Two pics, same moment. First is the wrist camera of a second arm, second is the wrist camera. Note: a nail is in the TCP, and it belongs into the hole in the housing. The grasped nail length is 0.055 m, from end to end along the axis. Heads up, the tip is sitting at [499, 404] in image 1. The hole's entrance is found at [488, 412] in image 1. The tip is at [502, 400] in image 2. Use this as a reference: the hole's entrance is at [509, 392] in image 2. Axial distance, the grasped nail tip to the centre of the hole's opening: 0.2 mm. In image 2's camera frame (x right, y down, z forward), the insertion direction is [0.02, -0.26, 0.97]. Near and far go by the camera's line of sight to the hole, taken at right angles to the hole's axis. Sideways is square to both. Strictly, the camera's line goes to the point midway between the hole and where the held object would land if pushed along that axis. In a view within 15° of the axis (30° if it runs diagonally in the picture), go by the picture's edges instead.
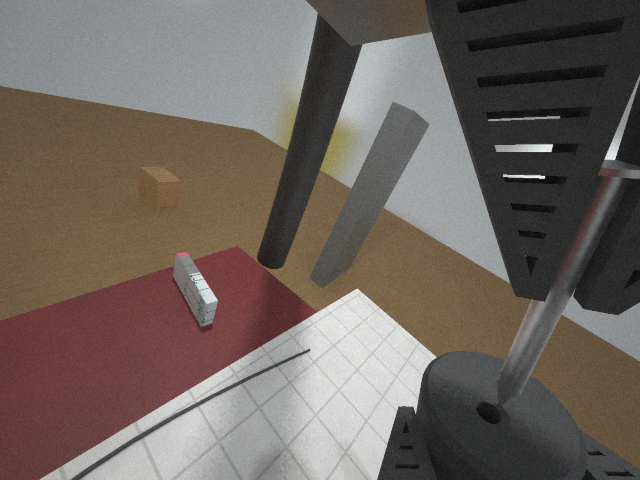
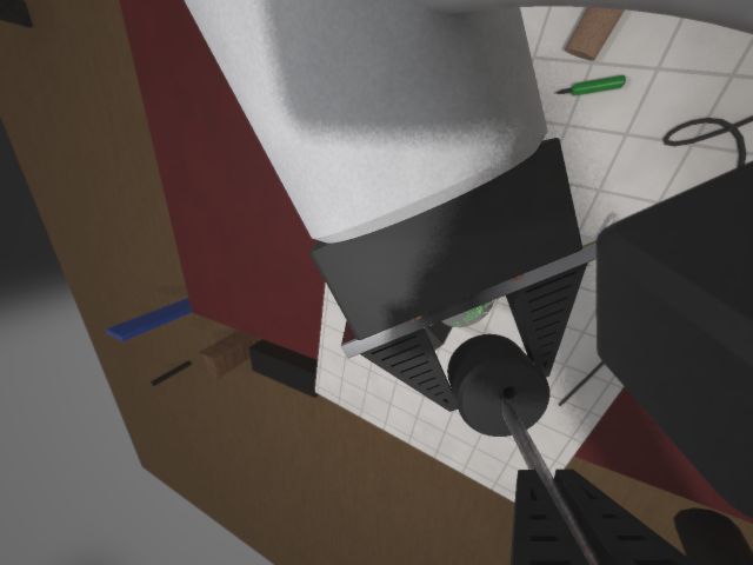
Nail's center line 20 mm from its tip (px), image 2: [524, 442]
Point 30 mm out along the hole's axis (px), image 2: [554, 462]
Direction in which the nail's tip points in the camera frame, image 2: [0.06, -0.25, 0.97]
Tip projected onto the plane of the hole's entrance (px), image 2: [502, 399]
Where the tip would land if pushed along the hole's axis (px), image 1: [499, 405]
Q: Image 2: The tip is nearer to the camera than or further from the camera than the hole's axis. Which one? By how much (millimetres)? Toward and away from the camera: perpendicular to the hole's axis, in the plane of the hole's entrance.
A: 1 mm further
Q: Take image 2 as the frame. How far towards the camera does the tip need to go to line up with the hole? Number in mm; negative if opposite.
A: +1
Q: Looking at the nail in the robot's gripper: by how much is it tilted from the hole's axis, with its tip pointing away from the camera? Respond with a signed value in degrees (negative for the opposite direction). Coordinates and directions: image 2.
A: +2
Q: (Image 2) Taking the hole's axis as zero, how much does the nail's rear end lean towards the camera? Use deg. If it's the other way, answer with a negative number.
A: +2
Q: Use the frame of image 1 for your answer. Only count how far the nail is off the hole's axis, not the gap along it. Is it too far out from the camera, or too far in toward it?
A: Too far out from the camera, 4 mm.
